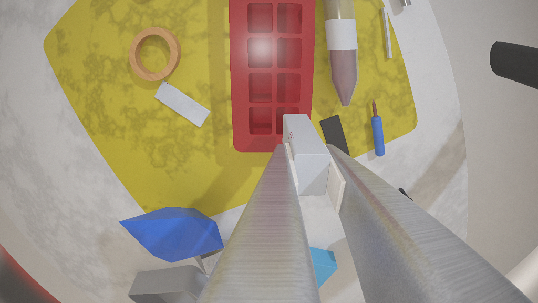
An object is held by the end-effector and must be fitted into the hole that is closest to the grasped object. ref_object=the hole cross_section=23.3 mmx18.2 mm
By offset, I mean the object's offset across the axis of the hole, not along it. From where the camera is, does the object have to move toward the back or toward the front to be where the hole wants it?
back
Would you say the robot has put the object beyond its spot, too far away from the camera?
No
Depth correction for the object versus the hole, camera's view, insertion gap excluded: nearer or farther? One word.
farther
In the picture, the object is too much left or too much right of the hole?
Too much right
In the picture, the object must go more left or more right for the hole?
More left
